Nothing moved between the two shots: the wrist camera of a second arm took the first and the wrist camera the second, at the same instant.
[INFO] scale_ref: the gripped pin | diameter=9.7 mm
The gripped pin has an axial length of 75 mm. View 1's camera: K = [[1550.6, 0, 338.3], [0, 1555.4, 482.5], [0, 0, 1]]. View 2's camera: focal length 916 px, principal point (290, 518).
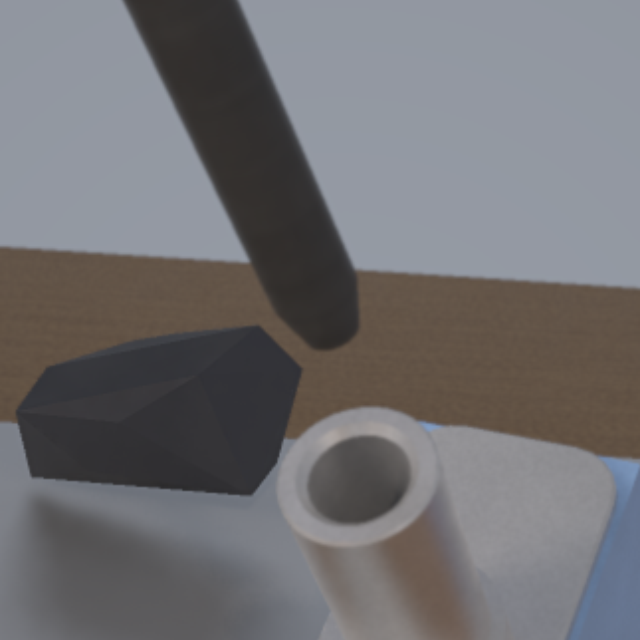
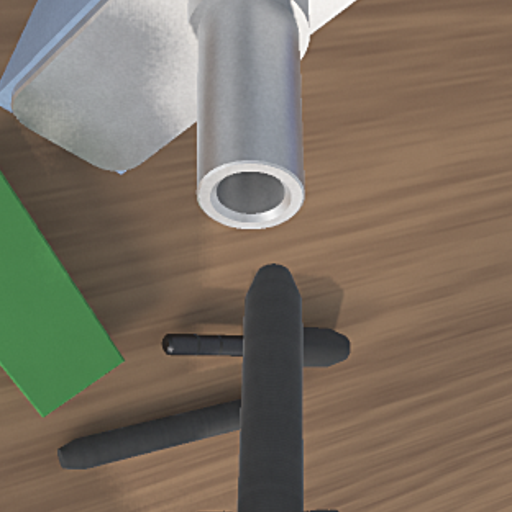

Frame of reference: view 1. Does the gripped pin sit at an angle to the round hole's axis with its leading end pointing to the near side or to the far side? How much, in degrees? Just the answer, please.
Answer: Near side, 13°
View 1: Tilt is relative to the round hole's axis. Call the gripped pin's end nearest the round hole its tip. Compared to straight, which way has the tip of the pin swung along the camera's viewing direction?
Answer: Toward the camera
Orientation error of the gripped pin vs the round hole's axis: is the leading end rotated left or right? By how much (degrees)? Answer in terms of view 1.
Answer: Right, 3°
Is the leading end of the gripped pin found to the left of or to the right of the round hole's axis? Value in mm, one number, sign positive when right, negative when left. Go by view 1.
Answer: 3.4
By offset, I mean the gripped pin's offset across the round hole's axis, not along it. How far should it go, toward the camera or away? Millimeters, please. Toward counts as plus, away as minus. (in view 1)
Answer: +4.5 mm
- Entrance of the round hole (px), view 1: (356, 473)
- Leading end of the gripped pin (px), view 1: (333, 332)
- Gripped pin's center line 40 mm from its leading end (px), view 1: (184, 7)
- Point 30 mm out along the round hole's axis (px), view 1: (289, 307)
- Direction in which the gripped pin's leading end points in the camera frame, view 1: [0.34, 0.69, 0.64]
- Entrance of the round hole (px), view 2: (250, 198)
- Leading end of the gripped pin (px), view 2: (273, 277)
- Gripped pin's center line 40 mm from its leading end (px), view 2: (271, 470)
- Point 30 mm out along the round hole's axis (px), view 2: (252, 345)
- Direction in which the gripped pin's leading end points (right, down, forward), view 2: [0.00, -0.86, 0.51]
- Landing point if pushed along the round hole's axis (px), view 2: (271, 183)
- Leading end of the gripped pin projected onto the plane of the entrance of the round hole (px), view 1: (372, 434)
